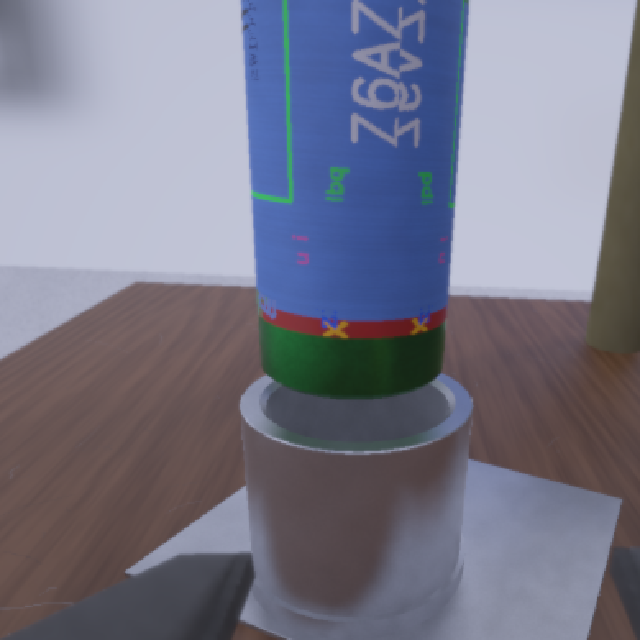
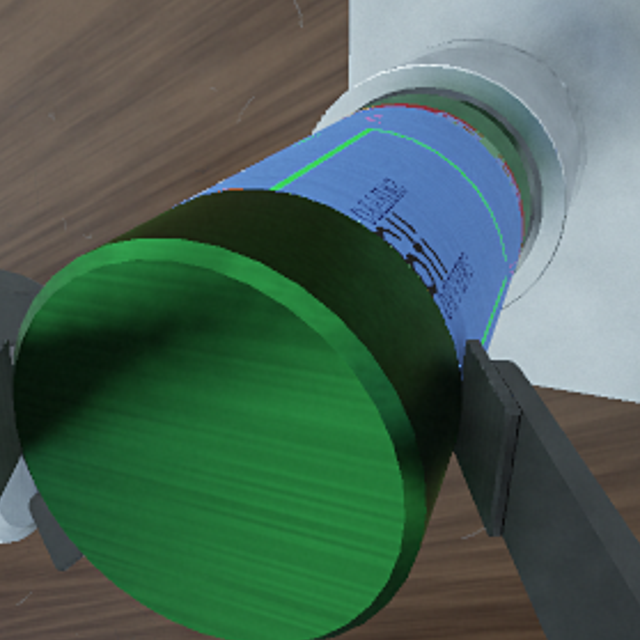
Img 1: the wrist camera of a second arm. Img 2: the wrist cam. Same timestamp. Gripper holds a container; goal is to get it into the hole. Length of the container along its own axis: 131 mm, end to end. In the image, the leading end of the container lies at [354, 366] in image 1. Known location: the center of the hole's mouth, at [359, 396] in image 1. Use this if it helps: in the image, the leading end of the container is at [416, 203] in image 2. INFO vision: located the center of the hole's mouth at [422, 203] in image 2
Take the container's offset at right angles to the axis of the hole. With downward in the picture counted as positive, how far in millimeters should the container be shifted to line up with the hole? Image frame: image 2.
+3 mm
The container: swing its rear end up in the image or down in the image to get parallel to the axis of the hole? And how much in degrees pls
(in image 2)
0.0°
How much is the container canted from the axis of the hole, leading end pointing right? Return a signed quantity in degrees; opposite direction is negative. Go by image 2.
-0.7
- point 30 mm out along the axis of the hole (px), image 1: [360, 311]
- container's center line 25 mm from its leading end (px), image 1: [354, 293]
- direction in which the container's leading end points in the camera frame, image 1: [-0.07, 0.92, 0.39]
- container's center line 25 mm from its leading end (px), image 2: [394, 229]
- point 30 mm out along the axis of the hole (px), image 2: [395, 233]
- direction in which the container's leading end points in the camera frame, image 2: [0.40, -0.34, 0.85]
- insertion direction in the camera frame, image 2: [0.41, -0.34, 0.84]
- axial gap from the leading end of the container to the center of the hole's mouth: 10 mm
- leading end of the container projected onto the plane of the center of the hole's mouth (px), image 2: [425, 194]
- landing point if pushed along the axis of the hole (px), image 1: [353, 394]
